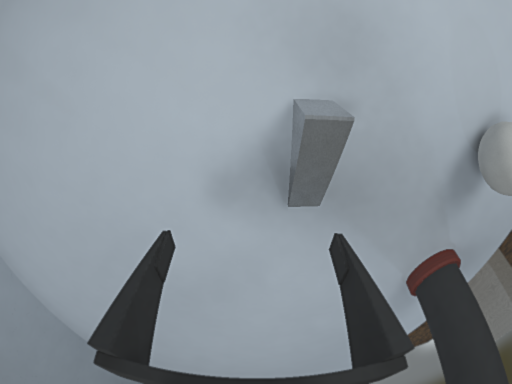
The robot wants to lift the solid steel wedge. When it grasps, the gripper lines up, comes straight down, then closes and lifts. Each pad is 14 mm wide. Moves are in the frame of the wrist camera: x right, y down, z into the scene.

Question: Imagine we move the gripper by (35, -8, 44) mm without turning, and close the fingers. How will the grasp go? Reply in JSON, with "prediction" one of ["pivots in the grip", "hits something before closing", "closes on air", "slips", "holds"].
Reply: {"prediction": "closes on air"}
